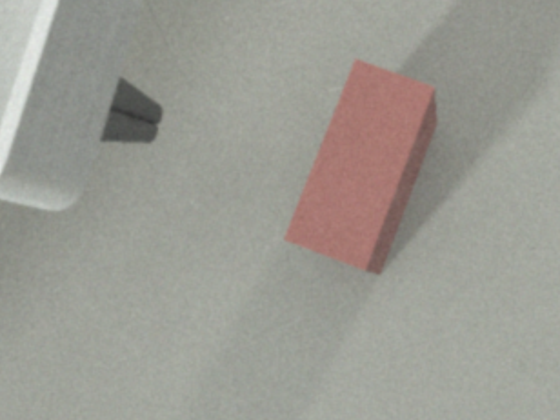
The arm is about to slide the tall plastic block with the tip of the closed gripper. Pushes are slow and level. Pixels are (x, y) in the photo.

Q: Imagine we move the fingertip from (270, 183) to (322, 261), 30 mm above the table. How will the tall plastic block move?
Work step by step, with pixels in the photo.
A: In the photo, it goes mostly down.
The center of mass is at (368, 175).
The push's line passes left of the center of mass.
Pushing down, left of the center of mass, turns it counterclockwise.
Answer: It slides, and turns counterclockwise by about 15° (seen from above).
